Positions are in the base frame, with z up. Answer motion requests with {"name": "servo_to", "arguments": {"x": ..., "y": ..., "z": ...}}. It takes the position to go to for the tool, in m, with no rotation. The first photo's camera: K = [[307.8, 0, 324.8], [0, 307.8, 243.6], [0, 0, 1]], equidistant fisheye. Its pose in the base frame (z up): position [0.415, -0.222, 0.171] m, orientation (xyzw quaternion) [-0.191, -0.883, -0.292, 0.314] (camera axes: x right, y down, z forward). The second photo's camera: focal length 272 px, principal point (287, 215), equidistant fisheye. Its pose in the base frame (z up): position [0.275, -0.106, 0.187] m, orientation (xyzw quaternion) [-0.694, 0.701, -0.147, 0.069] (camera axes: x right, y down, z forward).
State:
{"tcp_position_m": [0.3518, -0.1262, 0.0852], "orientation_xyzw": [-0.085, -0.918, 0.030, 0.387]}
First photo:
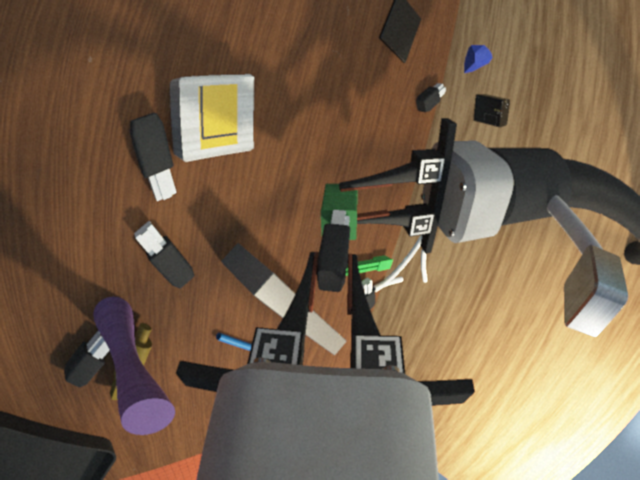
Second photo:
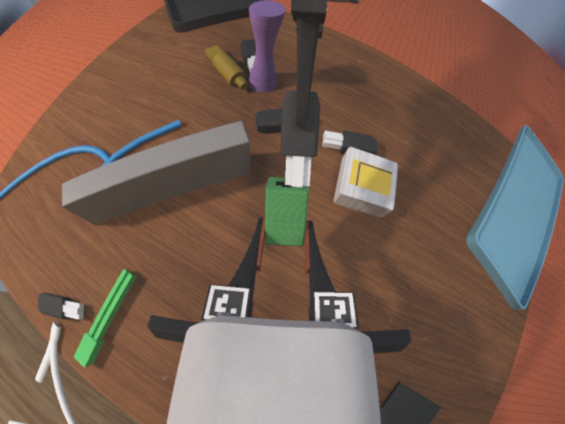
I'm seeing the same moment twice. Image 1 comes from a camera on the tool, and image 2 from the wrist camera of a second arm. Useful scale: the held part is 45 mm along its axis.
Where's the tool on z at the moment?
0.0852
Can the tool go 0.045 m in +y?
{"name": "servo_to", "arguments": {"x": 0.3518, "y": -0.0812, "z": 0.0852}}
